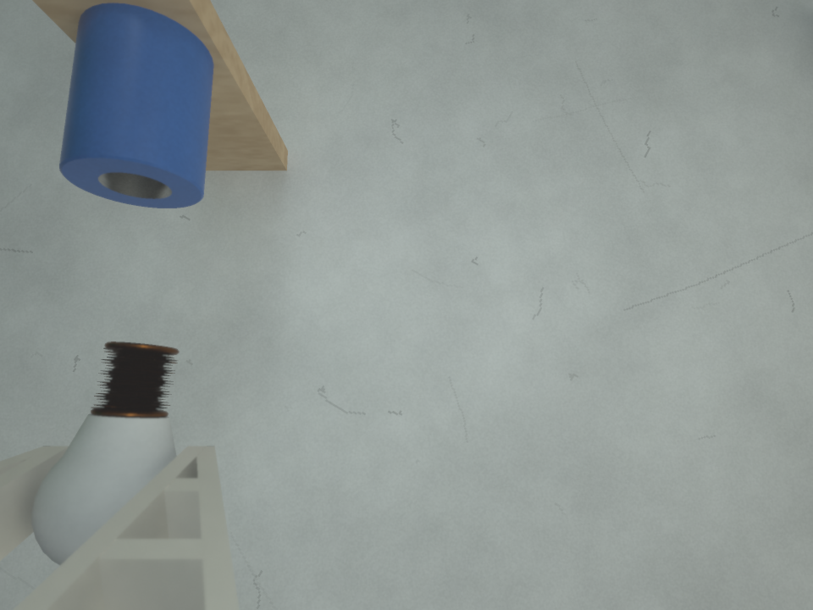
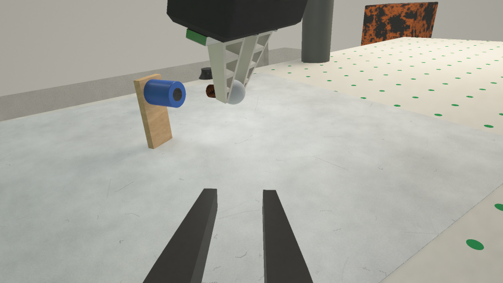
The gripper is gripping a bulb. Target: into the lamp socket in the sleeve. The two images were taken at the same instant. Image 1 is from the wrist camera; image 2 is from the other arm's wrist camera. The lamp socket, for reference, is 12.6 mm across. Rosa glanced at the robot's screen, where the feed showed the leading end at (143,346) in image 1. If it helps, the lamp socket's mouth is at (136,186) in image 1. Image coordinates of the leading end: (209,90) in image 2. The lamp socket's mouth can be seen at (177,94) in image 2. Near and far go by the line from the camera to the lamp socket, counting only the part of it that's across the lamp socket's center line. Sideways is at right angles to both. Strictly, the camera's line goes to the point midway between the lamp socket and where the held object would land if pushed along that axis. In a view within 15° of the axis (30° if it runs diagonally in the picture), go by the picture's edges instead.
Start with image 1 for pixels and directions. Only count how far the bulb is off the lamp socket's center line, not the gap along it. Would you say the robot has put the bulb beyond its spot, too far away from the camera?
No
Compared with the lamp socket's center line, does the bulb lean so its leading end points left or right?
Right
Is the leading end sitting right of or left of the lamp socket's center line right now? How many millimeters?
3.7 mm right
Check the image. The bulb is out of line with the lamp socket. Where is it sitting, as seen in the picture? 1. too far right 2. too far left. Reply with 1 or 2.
1
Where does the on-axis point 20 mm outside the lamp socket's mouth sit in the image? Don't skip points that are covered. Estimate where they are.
(126,285)
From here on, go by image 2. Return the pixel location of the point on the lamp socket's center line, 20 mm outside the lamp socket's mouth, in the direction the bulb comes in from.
(195,96)
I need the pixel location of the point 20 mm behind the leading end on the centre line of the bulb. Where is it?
(228,91)
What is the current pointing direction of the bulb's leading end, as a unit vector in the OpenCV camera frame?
[-0.86, -0.13, 0.50]
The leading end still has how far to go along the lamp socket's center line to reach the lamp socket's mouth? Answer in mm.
31.8 mm
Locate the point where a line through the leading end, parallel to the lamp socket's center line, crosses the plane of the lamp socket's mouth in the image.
(181,88)
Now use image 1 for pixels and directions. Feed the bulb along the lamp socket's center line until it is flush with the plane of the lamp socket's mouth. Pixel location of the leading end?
(159,177)
